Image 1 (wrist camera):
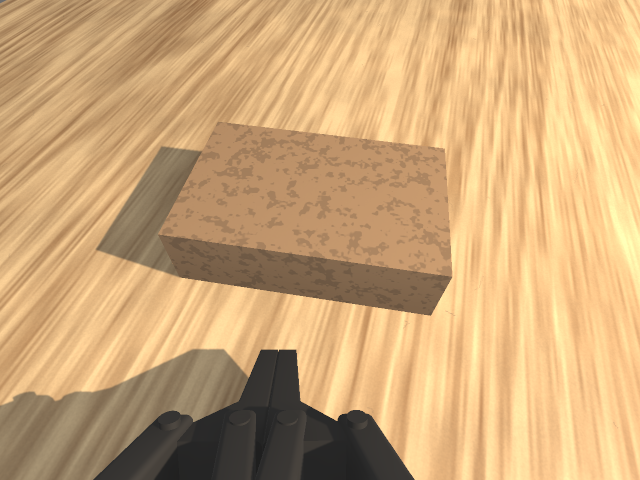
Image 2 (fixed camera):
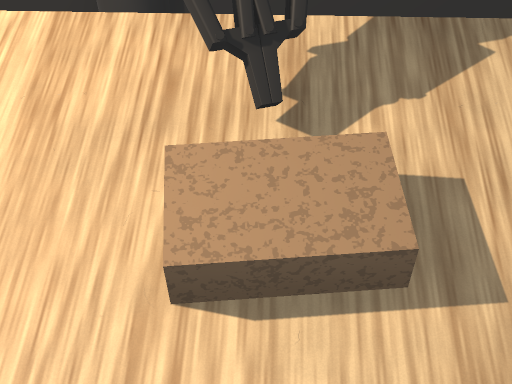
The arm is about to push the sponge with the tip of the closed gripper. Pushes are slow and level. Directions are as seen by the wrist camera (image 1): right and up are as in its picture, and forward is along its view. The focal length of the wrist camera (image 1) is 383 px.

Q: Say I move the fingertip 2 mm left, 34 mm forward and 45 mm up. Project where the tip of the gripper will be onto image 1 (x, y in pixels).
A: (282, 236)

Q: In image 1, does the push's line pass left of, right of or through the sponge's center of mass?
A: Left of it

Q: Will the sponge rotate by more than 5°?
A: Yes
